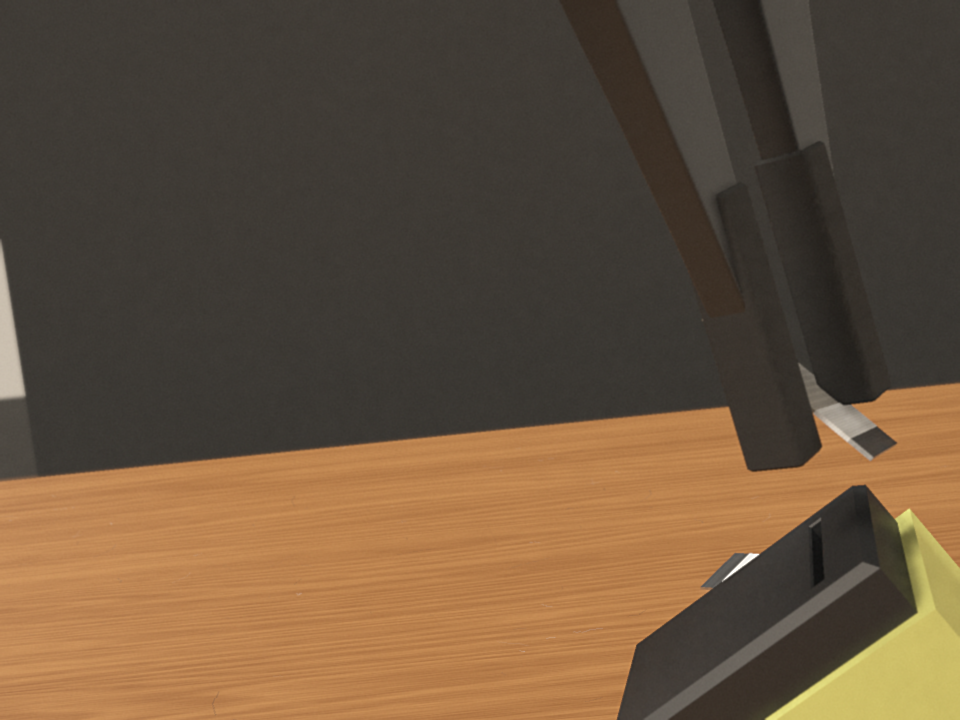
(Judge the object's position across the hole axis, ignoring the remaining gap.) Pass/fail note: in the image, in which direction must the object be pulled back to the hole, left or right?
Left
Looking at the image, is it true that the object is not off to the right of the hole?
No
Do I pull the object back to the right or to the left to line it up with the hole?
left
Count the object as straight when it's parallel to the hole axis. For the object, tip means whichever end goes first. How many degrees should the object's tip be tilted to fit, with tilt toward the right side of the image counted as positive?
-10°
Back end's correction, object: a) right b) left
a
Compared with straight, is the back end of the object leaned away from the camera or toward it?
Away from the camera
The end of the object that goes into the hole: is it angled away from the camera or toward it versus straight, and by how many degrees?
Toward the camera, 16°
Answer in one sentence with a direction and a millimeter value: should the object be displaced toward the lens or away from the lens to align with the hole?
It should be displaced 2 mm away from the lens.
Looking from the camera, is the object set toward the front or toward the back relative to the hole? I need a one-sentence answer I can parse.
It is set toward the front.
